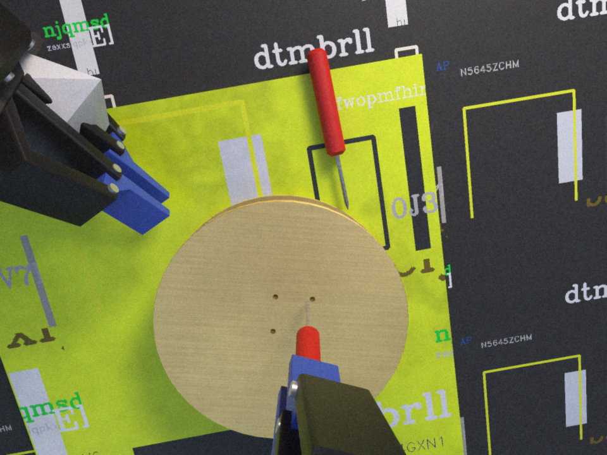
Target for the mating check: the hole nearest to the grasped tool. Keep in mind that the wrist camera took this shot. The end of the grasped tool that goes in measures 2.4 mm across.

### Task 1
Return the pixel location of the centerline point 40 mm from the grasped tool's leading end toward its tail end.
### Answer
(308, 342)
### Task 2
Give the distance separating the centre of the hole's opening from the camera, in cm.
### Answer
23.2 cm
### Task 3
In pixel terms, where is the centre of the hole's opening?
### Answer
(312, 299)
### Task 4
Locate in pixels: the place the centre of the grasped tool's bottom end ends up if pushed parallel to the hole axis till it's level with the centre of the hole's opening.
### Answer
(307, 296)
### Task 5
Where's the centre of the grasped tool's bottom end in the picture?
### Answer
(307, 298)
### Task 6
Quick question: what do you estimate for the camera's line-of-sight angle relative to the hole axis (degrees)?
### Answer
22°
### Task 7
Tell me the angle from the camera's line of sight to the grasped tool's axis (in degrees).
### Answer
30°
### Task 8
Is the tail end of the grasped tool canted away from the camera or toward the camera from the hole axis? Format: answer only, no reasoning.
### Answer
Away
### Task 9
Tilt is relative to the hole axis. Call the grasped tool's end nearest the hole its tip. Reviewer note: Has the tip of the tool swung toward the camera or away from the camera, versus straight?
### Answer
The tip has swung 8° toward the camera.
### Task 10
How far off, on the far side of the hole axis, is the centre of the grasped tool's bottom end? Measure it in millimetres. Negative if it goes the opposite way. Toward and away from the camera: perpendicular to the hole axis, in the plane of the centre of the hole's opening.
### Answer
-2
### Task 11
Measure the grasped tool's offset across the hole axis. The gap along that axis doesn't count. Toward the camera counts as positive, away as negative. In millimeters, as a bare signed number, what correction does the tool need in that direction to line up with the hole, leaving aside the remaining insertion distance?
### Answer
-2
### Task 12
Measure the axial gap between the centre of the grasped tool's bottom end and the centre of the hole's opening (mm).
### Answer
2 mm
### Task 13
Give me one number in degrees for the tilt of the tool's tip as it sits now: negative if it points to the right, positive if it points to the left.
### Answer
-5°
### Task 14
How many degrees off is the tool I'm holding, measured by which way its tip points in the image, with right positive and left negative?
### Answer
5°
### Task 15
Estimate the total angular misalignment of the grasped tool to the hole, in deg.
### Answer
9°
